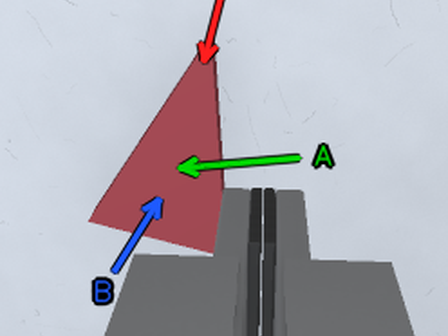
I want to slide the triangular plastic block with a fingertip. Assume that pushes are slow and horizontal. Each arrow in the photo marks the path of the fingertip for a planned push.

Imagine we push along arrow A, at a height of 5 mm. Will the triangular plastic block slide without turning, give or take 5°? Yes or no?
Yes
